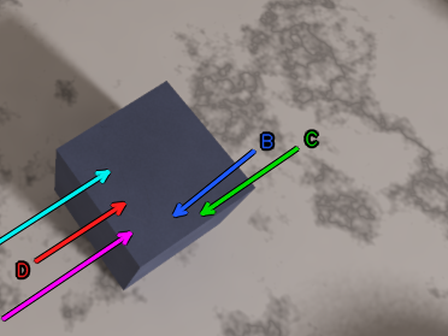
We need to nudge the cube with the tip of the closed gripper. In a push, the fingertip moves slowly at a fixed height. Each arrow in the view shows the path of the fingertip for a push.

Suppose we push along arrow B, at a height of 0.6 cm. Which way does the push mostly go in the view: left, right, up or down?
left

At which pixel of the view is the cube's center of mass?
(144, 189)

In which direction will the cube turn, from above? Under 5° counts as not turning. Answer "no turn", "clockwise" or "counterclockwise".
clockwise
